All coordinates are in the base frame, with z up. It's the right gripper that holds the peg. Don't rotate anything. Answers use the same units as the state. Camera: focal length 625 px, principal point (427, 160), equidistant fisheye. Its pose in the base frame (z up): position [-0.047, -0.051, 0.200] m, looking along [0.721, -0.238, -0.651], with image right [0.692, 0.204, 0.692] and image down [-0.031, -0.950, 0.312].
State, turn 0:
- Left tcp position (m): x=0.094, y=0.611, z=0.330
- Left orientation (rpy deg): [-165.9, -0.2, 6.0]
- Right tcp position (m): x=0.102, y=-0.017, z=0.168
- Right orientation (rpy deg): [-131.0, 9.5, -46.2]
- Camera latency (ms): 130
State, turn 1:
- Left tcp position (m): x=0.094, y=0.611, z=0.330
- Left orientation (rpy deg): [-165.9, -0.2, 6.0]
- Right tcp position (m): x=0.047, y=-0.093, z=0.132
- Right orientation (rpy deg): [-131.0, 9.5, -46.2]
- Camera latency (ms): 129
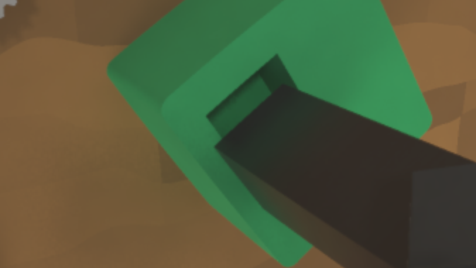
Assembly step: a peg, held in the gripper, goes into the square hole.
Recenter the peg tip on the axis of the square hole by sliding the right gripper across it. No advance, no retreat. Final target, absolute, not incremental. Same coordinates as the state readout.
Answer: x=0.044, y=-0.085, z=0.132
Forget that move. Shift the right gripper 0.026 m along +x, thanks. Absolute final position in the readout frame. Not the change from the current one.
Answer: x=0.073, y=-0.093, z=0.132
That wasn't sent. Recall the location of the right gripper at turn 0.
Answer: x=0.102, y=-0.017, z=0.168
